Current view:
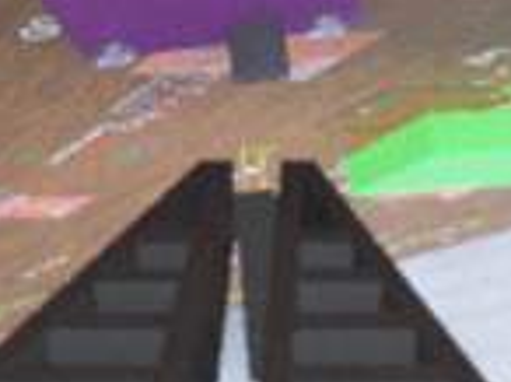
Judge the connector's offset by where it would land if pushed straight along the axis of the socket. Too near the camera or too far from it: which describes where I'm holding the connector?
Too far from it.
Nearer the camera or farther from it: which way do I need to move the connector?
Nearer the camera.
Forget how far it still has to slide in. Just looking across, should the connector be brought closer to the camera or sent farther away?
closer
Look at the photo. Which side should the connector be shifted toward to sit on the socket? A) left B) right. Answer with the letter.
B
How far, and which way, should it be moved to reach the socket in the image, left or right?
3 mm right
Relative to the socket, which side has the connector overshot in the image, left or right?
Left
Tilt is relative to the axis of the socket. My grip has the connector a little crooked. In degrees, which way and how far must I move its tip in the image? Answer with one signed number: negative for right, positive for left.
2°
